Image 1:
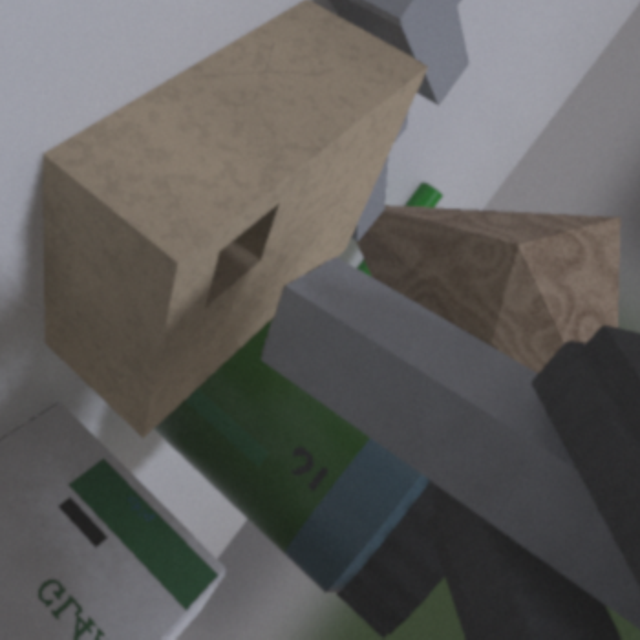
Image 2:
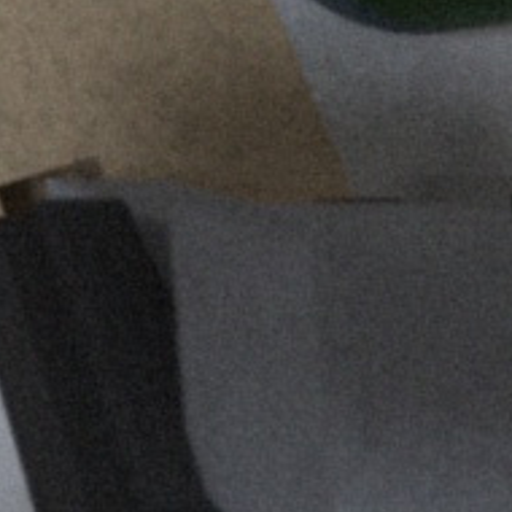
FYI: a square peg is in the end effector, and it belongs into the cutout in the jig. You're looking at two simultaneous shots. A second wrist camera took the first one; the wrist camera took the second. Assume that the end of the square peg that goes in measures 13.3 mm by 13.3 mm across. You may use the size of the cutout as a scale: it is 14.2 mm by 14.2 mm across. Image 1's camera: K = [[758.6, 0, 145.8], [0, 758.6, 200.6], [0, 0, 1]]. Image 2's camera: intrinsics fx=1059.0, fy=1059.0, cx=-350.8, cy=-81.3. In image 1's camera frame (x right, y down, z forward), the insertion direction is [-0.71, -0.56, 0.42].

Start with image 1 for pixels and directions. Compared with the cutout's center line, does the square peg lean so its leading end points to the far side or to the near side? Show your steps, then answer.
If it were straight, the square peg would be seen about 78° from end-on
It's seen about 71° from end-on
Its rear end leans 78 - 71 = 7° to the near side, so its leading end points to the far side
Answer: Far side
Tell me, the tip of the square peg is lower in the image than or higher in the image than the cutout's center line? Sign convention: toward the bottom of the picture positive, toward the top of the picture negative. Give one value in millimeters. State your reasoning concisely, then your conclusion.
Leading end at x=295, y=305, cutout at x=241, y=256
Gap along the axis ≈ 11.0 mm
Pushed straight in, it lands at x=238, y=261
Its miss has a component of 5.9 px toward the bottom of the picture
Scale that way ≈ 6.59 px/mm
Offset = 5.9 / 6.59 = 0.9 mm
Answer: 0.9
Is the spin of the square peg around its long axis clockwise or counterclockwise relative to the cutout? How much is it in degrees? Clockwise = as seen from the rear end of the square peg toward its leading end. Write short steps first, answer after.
Across its leading end, its midline runs from x=285, y=337 to x=307, y=272
Matched to the cutout, that would run from x=291, y=331 to x=300, y=277
So it's rolled about 16° clockwise
Answer: 16° clockwise
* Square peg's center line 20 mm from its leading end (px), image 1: x=420, y=385
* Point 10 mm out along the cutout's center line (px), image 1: x=294, y=296
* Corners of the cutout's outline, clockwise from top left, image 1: x=219, y=251, x=280, y=202, x=260, y=260, x=204, y=309
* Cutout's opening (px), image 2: x=64, y=225
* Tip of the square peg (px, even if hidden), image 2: x=106, y=235
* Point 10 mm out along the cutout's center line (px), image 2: x=96, y=230
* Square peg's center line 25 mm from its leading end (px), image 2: x=176, y=269
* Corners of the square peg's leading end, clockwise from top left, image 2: x=51, y=183, x=155, y=184, x=163, y=288, x=57, y=286
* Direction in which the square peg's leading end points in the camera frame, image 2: [0.15, 0.16, 0.98]
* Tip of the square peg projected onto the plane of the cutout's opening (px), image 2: x=70, y=229
